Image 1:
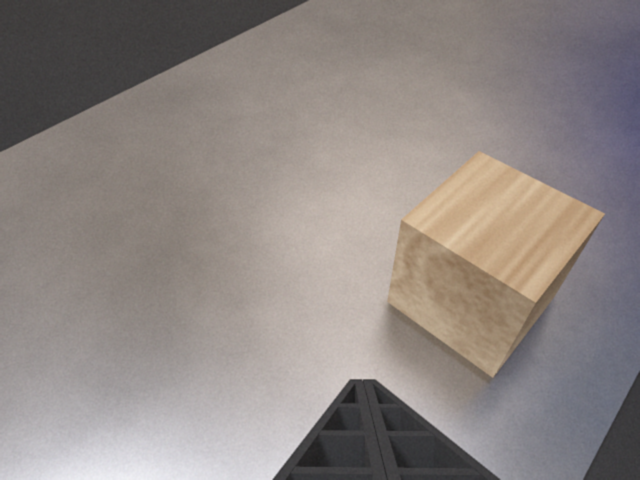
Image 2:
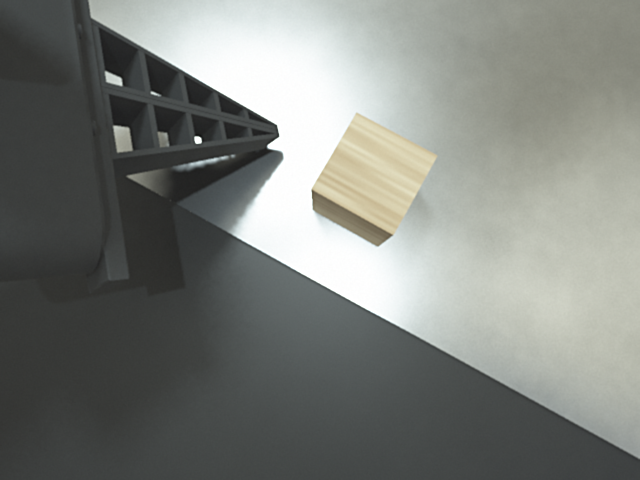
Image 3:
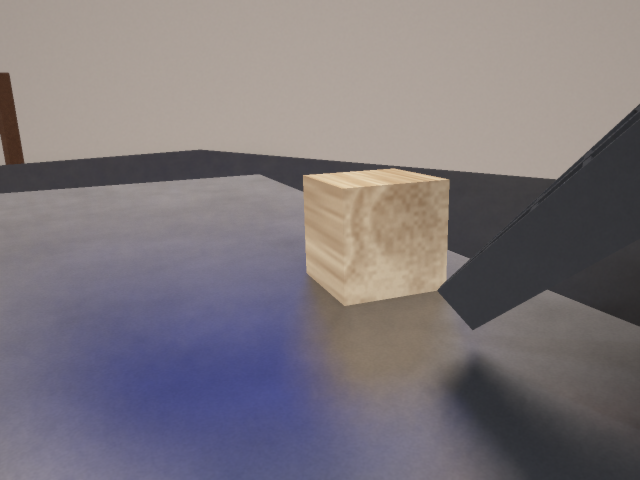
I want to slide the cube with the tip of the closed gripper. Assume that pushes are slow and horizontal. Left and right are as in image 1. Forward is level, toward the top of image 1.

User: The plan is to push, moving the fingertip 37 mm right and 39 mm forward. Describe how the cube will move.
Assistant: It slides along with almost no turn.
